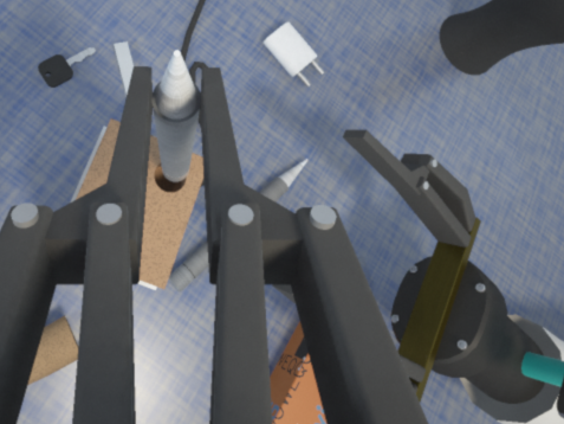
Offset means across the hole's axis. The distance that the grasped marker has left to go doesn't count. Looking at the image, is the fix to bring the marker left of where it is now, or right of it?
The fix is to bring it left.

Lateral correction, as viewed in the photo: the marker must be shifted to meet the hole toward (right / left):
Left

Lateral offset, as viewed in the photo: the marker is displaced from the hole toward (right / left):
Right

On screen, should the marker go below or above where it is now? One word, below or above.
below

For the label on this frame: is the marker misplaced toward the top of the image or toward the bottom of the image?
Top

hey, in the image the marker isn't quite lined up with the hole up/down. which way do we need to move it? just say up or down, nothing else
down

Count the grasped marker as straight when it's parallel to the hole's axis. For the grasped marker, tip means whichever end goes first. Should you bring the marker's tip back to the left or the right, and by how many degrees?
The left, 13°

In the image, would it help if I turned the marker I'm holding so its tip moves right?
No
